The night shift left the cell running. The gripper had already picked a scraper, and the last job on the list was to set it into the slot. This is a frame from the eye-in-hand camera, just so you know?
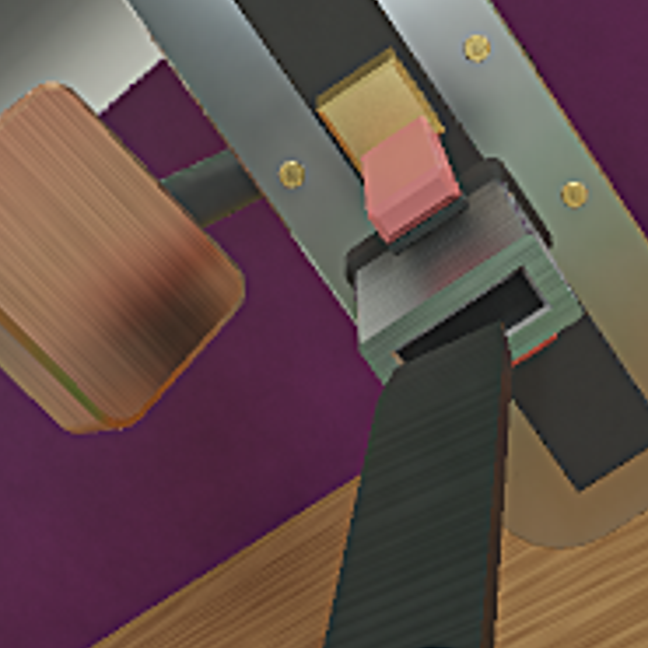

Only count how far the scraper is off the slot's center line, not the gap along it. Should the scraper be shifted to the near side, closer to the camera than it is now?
No
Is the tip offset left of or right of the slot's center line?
Left
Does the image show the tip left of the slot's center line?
Yes
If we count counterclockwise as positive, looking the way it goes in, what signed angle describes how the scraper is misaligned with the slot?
-5°
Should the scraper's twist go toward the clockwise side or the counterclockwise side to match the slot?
counterclockwise
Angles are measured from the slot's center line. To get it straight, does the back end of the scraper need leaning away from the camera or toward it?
Toward the camera
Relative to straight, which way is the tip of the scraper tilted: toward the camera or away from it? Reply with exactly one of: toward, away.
toward
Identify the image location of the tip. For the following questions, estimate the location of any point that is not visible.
(449, 348)
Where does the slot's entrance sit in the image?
(471, 330)
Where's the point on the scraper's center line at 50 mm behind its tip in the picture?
(411, 610)
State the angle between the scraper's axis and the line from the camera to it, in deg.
28°
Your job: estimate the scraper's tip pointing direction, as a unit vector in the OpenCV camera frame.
[0.11, -0.41, 0.90]
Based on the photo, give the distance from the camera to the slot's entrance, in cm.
21.1 cm
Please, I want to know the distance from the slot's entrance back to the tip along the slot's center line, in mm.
26.5 mm
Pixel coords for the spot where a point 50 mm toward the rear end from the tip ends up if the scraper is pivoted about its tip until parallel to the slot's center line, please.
(492, 520)
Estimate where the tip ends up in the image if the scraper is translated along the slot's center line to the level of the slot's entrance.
(434, 288)
